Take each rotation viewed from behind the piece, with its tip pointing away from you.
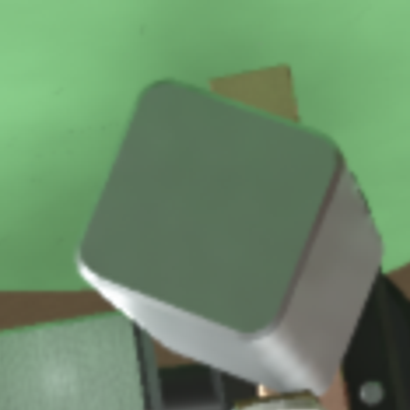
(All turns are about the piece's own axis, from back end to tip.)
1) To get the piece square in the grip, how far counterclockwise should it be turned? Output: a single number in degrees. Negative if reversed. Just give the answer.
-31
